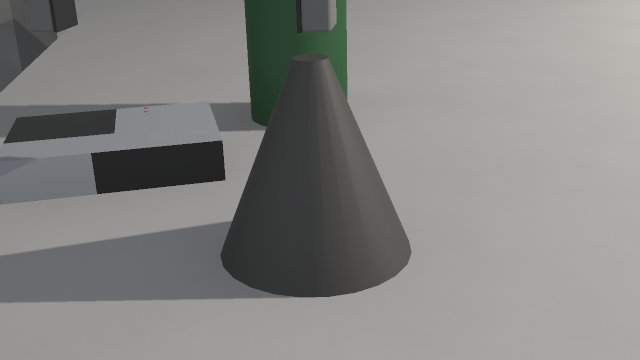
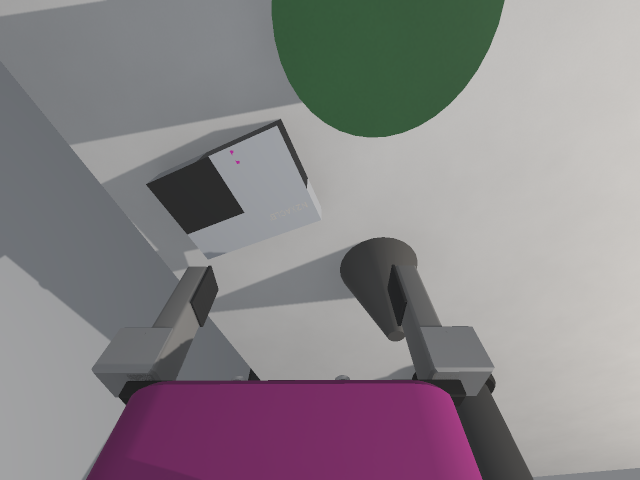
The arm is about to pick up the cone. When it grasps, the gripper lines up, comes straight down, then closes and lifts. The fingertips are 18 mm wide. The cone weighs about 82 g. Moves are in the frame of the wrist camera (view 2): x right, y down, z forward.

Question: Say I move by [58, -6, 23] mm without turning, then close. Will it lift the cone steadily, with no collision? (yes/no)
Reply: no

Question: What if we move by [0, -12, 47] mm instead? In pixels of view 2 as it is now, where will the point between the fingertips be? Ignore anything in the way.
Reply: [306, 251]

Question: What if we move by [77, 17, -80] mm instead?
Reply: [586, 388]

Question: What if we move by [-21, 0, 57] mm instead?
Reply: [279, 266]

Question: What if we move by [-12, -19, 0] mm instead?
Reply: [279, 241]
